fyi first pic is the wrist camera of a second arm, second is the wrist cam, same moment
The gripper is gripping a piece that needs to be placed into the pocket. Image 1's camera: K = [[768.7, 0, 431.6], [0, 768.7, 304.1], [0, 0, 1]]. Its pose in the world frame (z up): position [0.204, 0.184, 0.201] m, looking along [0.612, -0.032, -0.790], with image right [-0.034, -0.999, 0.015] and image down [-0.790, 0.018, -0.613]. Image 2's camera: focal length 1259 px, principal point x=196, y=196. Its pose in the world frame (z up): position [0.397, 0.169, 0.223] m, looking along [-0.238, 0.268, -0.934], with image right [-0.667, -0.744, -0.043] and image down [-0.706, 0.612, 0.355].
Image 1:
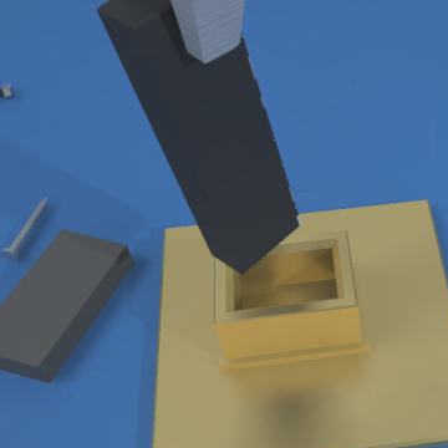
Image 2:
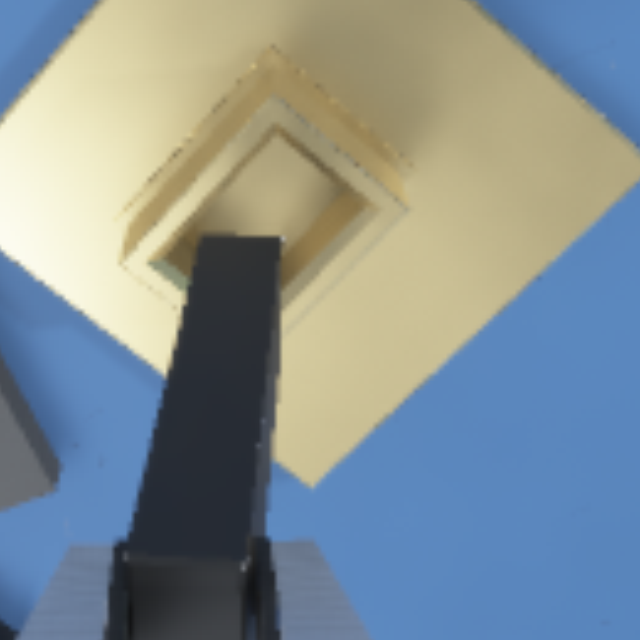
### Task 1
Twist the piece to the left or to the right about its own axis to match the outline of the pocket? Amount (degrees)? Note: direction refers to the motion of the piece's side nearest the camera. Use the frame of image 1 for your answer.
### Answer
left, 41 deg
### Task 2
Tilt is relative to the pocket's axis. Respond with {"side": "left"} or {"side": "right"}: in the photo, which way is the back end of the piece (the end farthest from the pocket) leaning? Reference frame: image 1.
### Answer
{"side": "left"}
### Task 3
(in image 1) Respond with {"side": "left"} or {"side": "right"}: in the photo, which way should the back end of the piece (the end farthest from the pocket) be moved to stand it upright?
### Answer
{"side": "right"}
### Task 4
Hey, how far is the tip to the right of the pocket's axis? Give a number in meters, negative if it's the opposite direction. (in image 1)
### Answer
-0.0047
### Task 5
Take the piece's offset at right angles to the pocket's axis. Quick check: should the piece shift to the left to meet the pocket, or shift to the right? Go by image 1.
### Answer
It should shift to the right.
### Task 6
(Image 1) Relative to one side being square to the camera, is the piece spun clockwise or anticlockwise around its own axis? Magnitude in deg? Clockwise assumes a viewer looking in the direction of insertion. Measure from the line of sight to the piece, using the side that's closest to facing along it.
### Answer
anticlockwise, 28 deg
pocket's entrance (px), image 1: x=283, y=273
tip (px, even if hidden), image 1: x=257, y=241
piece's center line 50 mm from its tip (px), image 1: x=193, y=76
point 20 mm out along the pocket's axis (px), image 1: x=272, y=222
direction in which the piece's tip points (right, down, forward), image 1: [0.08, 0.60, 0.79]
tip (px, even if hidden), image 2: x=241, y=296
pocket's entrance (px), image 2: x=261, y=237
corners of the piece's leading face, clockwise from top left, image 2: x=205, y=236, x=277, y=238, x=276, y=355, x=207, y=352
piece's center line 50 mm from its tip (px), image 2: x=207, y=517
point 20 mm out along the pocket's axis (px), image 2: x=262, y=291
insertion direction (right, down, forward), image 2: [0.04, -0.36, 0.93]
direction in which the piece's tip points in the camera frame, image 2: [0.11, -0.42, 0.90]
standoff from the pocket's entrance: 0.0141 m
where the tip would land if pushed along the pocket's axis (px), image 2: x=242, y=258
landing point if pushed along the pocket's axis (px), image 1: x=266, y=276
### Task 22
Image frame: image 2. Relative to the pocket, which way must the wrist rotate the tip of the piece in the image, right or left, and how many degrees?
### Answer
Left, 4 degrees
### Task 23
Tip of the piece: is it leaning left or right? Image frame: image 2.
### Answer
Right.
